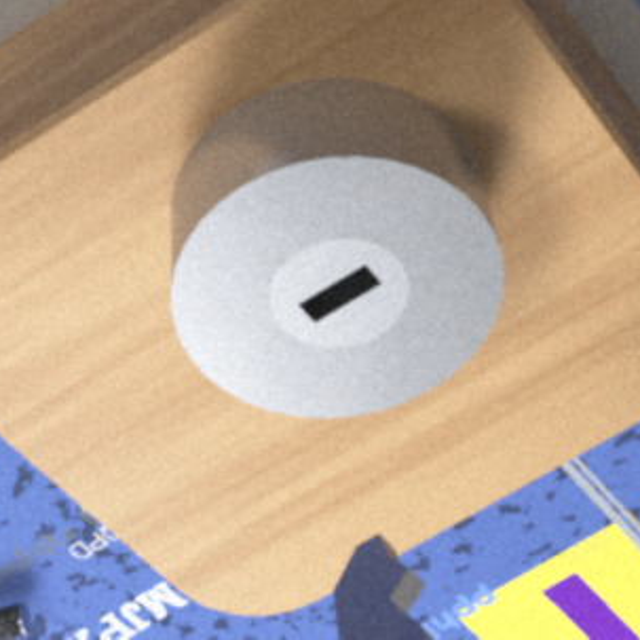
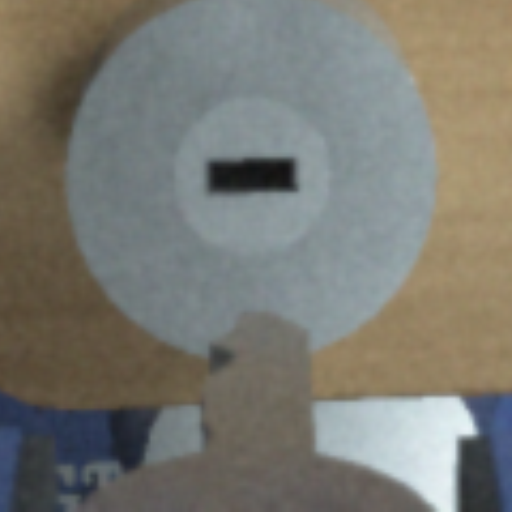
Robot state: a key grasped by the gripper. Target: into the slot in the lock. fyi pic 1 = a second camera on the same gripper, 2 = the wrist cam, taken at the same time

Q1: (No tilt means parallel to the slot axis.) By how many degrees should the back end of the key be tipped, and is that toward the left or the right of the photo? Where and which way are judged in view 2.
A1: 2°, toward the right.
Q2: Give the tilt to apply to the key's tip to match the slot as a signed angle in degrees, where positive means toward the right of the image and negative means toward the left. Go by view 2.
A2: -2°
